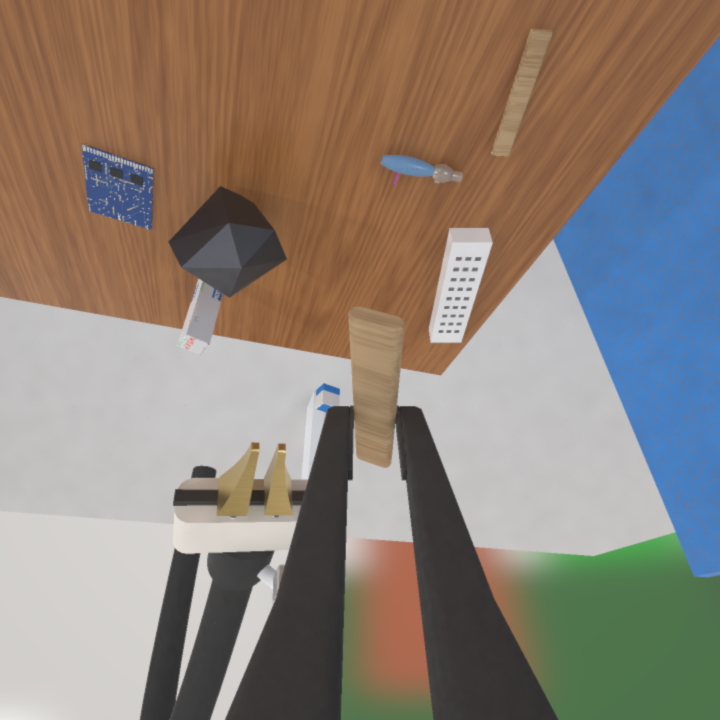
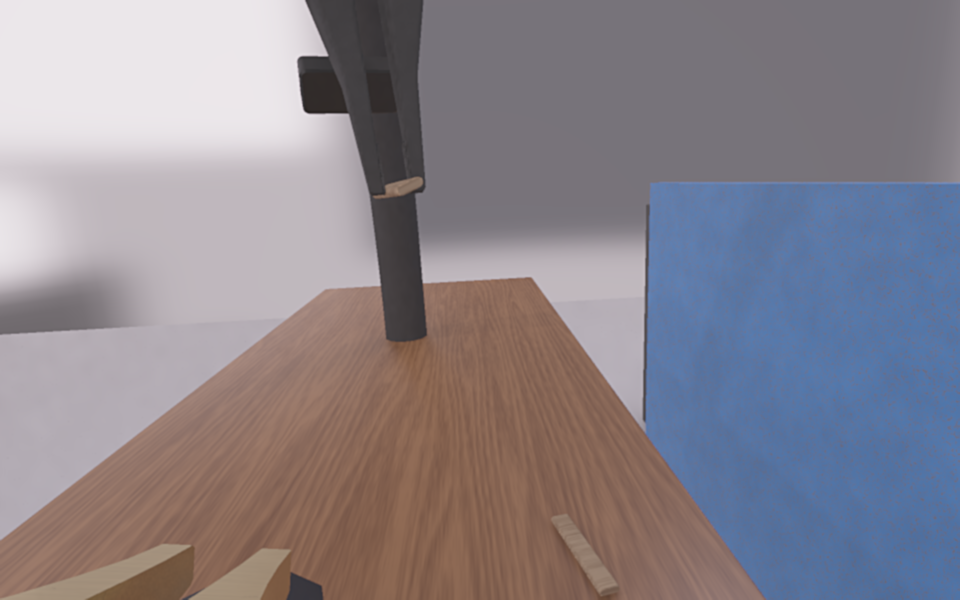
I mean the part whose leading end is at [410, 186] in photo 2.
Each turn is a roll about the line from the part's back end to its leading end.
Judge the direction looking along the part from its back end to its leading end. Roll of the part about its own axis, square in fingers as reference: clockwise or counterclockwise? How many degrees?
Clockwise, 21°
